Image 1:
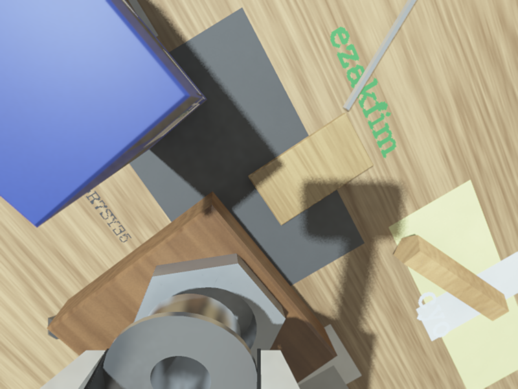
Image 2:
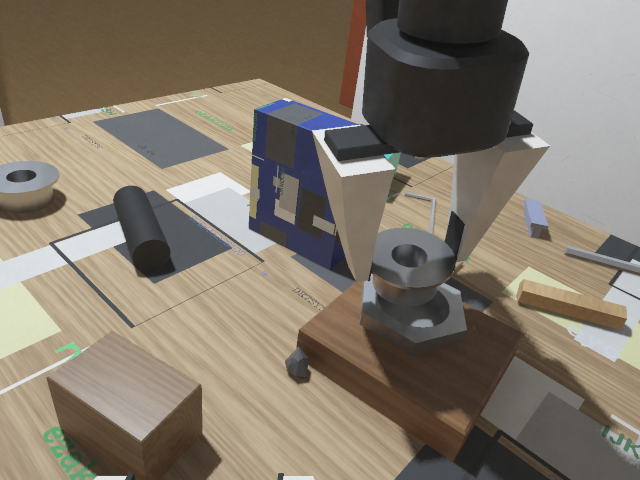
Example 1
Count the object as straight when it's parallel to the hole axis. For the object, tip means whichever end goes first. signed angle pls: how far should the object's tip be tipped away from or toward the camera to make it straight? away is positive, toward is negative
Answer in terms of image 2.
-6°
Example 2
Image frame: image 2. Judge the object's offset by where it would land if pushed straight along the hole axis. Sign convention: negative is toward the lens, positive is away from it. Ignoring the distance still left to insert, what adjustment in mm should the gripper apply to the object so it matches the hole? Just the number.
-2.4
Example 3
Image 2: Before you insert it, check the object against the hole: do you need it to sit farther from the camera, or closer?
Closer
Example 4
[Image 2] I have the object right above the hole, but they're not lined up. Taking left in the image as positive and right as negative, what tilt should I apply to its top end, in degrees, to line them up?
-4°
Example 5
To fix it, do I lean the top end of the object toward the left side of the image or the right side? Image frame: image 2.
Right side
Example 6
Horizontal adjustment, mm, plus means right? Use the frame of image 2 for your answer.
7.8 mm
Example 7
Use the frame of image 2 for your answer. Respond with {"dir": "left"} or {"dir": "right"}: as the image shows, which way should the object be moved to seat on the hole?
{"dir": "right"}
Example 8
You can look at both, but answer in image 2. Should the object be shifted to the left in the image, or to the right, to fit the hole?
It should be shifted to the right.
